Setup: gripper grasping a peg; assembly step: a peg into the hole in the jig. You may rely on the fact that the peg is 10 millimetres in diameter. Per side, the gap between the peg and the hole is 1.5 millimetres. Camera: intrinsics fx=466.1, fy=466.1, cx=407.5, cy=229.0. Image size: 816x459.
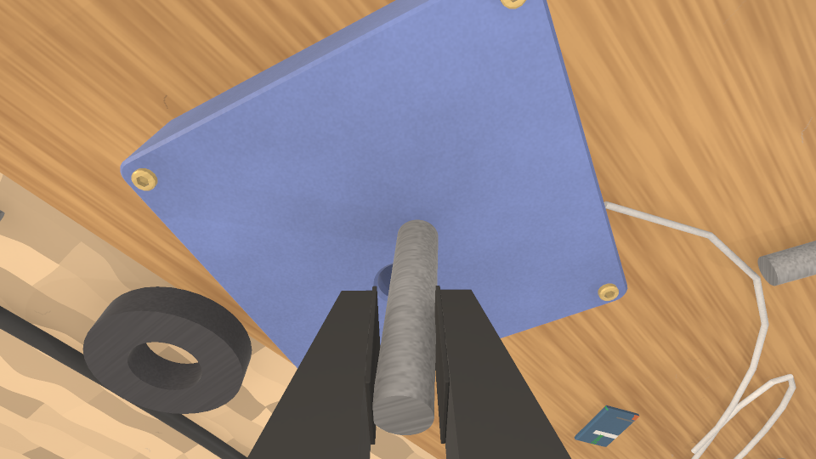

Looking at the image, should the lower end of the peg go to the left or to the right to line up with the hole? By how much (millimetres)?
4 mm left
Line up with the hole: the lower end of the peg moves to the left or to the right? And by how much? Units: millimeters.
4 mm left
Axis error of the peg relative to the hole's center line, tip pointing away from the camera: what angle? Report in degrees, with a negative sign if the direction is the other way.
0
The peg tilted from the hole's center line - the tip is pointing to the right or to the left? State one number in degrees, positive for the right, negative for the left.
4
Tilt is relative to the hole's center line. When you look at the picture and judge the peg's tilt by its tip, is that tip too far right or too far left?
The tip is too far right.
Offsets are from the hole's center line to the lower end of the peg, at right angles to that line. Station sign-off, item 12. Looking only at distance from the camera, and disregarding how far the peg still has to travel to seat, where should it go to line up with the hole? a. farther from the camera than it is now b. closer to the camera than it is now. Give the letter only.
a
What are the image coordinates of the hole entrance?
(401, 284)
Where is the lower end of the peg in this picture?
(417, 237)
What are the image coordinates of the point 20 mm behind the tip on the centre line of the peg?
(413, 290)
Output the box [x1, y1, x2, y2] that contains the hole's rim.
[377, 265, 425, 302]
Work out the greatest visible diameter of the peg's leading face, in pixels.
41
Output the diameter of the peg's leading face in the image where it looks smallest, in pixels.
33
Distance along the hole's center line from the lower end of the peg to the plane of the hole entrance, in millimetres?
3 mm
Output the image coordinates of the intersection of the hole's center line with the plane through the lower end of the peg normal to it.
(401, 291)
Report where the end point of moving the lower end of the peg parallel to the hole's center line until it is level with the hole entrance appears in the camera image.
(417, 230)
